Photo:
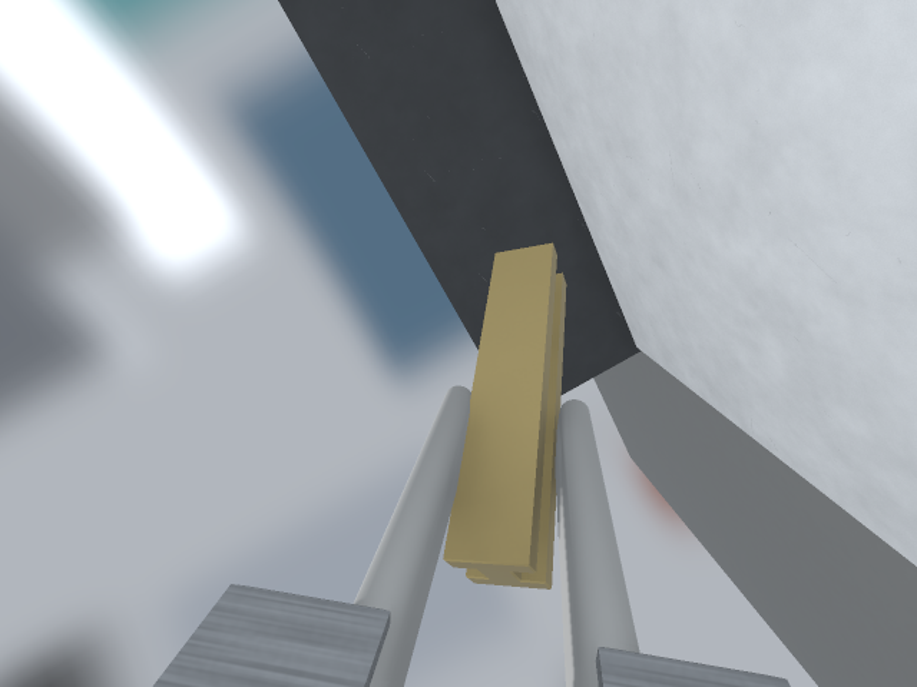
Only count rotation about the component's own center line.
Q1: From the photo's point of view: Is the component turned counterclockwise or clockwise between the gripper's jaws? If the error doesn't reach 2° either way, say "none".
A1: counterclockwise

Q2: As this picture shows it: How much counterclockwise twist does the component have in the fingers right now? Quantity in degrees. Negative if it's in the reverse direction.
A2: +20

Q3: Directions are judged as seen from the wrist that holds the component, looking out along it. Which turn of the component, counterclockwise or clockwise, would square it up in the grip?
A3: clockwise
